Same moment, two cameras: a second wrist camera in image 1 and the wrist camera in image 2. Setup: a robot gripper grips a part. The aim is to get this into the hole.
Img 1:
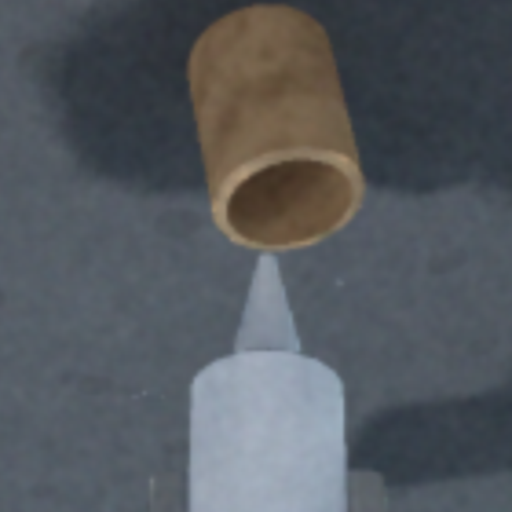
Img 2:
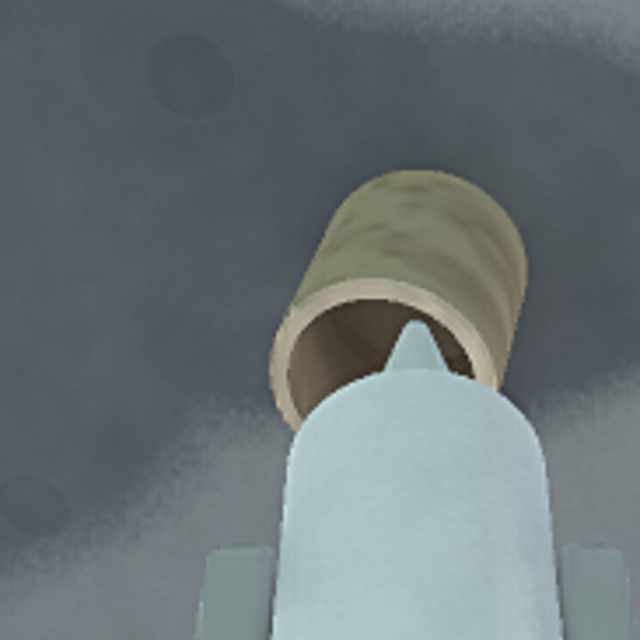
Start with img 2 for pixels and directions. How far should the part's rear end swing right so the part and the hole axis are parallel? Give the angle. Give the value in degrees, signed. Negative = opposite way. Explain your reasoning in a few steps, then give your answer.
Leading end at (416, 332)
30 mm back along its center line: (416, 577)
If it were straight, that would be at (338, 555)
The difference has a component of 81.4 px right
At about 15.91 px/mm, that's 81.4 / 15.91 = 5.1 mm
Its rear end leans asin(5.1 / 30) = 10° that way, so its leading end points left
Answer: -10
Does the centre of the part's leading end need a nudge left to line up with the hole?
yes
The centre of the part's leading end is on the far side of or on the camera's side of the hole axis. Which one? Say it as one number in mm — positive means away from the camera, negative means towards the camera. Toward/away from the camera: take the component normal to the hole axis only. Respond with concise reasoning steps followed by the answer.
Img 2: leading end at (416, 332), hole at (381, 385)
Img 1: leading end at (266, 258), hole at (289, 204)
Let g be the gap along the axis, d the offset away from img 2's camera, and s the offset to the right in img 2
s ≈ 1.1 mm
In img 2 it looks -4.7 mm out along the axis: 0.52 g + 0.85 d - 0.01 s = -4.7
In img 1 it looks 5.6 mm out along the axis: 0.79 g - 0.54 d - 0.27 s = 5.6
Solving: g = 2.6 mm, d = -7.1 mm
Answer: -7.1
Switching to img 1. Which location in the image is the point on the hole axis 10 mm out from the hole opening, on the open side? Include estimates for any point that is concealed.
(304, 275)
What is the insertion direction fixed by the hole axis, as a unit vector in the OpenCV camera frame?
[-0.17, -0.92, 0.35]
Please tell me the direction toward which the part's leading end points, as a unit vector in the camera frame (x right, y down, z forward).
[-0.01, -0.92, 0.40]
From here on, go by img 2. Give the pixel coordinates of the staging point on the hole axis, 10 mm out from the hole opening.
(358, 450)
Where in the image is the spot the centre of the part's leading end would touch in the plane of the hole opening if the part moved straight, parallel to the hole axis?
(421, 317)
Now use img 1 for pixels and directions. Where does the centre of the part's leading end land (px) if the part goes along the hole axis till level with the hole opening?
(263, 241)
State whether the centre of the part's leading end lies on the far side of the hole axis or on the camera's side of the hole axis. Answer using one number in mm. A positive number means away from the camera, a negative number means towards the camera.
5.9
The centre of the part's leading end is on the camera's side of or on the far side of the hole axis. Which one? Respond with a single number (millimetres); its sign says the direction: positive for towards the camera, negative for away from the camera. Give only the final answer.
-5.9
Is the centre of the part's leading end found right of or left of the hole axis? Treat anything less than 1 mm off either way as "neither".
left
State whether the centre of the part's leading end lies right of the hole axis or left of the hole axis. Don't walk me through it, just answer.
left
